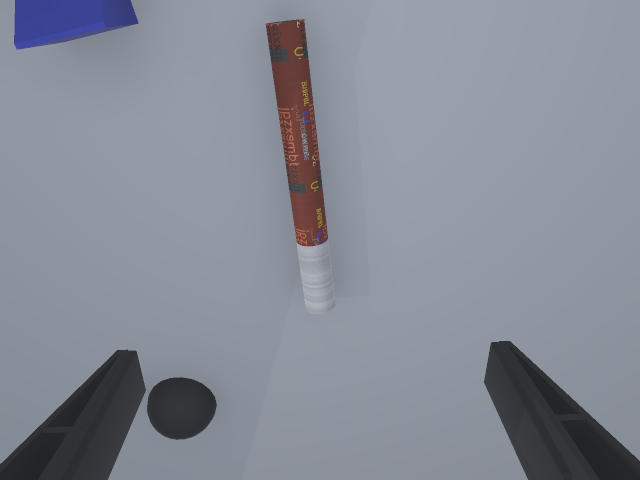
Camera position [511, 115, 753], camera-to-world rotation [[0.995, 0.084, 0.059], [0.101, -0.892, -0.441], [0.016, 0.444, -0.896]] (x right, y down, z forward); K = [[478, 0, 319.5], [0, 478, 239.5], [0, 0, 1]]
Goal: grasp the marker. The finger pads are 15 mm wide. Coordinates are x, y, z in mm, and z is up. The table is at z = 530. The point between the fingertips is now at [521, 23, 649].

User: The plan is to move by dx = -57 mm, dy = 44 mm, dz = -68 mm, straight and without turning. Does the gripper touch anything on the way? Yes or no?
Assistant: No

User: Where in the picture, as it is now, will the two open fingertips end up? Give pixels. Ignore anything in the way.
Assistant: [34, 134] and [303, 129]
